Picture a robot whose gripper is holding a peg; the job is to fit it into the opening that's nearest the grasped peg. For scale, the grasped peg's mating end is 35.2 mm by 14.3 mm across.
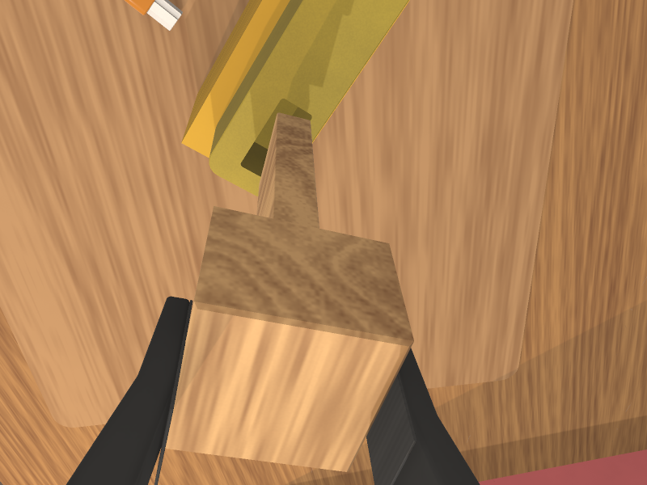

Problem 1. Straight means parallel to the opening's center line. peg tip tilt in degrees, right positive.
1.6
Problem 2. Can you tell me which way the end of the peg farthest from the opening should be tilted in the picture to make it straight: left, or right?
Right
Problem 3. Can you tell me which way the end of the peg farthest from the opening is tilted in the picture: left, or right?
Left
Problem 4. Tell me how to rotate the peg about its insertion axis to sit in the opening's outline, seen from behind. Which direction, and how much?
Clockwise, 17.7 degrees
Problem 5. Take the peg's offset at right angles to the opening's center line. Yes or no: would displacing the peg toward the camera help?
Yes
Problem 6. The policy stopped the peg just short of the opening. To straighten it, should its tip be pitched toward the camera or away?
Its tip should be pitched away from the camera.
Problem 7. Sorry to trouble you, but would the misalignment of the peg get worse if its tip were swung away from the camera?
No
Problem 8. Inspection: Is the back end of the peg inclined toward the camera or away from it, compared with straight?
The back end is inclined 2.0° away from the camera.
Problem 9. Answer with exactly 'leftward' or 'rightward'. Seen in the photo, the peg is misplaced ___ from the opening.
rightward
